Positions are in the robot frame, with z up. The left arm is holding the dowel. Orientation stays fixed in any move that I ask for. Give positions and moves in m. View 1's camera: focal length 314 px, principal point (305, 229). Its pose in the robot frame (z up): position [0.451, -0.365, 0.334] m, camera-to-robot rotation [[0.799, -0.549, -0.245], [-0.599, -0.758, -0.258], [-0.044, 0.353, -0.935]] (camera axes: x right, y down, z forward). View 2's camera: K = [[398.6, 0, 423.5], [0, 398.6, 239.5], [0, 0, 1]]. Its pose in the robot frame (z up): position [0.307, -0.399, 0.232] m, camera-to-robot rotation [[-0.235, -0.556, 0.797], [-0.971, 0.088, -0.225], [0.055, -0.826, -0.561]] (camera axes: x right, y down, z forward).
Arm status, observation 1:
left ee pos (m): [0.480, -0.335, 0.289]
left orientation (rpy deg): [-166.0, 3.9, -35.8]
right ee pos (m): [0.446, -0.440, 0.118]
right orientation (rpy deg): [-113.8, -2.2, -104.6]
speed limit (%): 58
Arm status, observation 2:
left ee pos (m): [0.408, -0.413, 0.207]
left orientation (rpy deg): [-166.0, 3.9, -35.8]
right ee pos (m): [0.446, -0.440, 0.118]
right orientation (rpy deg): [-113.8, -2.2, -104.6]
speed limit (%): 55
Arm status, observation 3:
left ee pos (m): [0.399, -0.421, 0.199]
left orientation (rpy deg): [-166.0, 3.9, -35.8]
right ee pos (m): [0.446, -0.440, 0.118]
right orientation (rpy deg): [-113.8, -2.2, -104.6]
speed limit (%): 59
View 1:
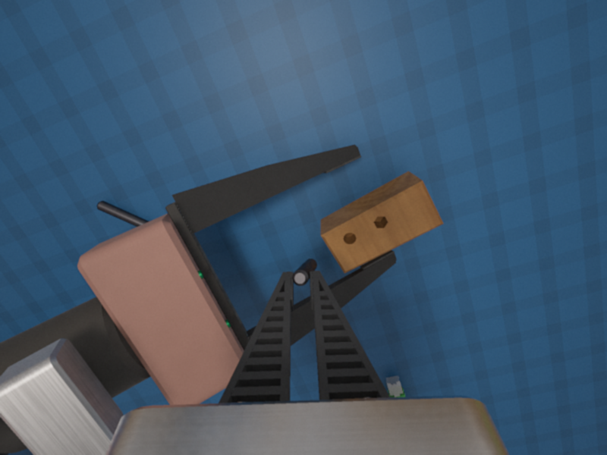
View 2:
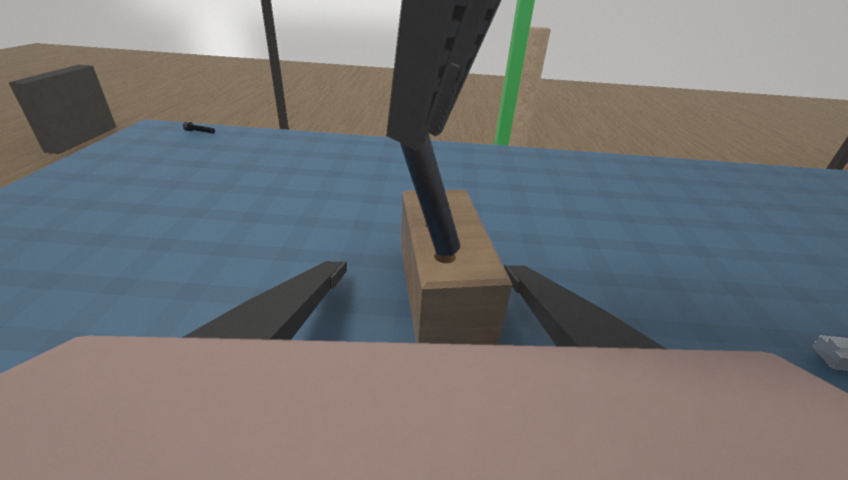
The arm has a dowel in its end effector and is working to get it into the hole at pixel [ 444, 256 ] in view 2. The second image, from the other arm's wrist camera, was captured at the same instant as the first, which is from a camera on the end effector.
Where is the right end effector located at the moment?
[0.446, -0.440, 0.118]
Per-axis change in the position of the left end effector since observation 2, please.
[-0.009, -0.008, -0.008]
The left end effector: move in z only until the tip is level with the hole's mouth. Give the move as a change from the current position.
[0.000, 0.000, -0.021]
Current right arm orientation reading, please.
[-113.8, -2.2, -104.6]
